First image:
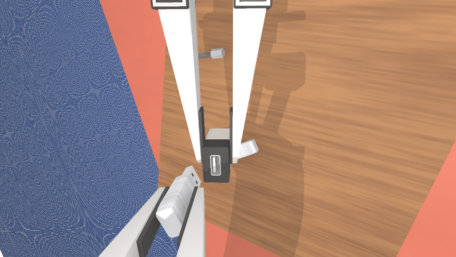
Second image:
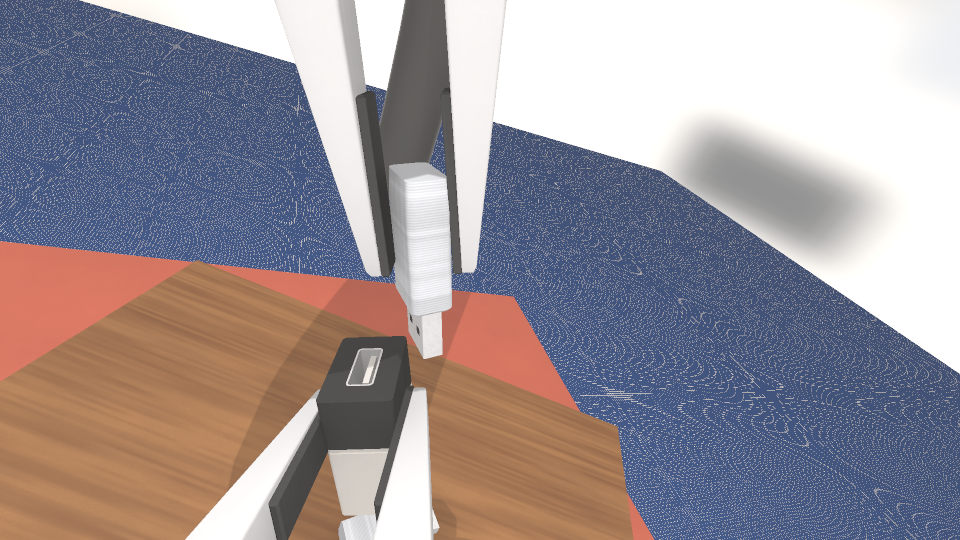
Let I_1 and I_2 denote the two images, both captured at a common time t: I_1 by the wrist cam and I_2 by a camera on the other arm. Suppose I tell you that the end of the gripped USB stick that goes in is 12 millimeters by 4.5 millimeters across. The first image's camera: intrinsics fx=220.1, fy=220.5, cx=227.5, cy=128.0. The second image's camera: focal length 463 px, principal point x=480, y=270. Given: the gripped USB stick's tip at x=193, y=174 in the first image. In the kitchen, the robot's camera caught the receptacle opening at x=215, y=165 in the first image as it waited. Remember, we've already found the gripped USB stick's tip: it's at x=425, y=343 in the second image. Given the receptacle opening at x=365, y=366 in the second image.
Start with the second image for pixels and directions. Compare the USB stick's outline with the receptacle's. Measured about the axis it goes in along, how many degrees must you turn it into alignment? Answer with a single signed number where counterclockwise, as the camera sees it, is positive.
-23 degrees
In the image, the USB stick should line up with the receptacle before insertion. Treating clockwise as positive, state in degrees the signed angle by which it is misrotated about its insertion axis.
-23°
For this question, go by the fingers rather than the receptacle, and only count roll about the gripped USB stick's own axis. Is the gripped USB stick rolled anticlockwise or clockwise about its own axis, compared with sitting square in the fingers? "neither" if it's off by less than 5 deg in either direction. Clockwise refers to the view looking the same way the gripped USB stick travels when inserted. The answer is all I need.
Anticlockwise
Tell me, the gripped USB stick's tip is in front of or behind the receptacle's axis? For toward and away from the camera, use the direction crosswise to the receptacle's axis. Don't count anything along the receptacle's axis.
Behind
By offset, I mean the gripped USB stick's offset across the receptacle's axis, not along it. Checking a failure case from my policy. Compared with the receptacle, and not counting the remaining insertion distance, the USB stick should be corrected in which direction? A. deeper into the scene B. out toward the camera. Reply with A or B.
B
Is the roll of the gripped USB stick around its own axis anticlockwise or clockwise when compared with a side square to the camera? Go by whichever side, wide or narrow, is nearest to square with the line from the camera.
Anticlockwise
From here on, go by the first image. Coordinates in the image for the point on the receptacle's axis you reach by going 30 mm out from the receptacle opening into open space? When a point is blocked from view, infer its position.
x=208, y=196
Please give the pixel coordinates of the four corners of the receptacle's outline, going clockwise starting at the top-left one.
x=210, y=155, x=219, y=155, x=220, y=174, x=211, y=174
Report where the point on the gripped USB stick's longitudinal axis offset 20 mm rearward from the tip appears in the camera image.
x=184, y=194
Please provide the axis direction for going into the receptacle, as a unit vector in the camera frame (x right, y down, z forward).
[0.05, -0.32, 0.95]
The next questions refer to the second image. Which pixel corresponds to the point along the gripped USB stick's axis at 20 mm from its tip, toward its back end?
x=421, y=265
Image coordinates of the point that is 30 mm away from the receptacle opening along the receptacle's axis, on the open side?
x=344, y=242
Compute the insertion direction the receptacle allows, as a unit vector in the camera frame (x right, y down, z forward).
[0.03, 0.90, 0.44]
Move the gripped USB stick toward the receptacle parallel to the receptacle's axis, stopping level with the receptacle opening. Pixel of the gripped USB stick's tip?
x=425, y=350
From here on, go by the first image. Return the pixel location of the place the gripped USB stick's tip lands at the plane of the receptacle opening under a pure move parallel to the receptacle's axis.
x=194, y=172
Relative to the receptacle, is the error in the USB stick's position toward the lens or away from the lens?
Away from the lens
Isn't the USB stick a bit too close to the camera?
No
